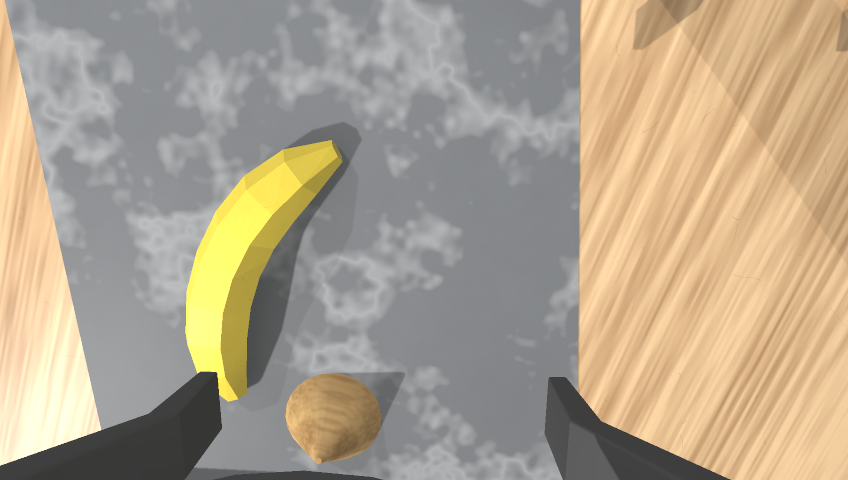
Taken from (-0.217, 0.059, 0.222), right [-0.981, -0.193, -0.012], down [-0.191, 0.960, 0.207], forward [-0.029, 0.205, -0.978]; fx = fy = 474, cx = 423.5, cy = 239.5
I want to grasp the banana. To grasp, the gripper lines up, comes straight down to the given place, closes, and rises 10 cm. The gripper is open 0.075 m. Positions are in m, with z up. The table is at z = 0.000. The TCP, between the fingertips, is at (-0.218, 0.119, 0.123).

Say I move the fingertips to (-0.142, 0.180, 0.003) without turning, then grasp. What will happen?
It's held firmly, and lifts cleanly.

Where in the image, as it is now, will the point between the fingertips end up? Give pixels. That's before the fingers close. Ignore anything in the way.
(235, 353)
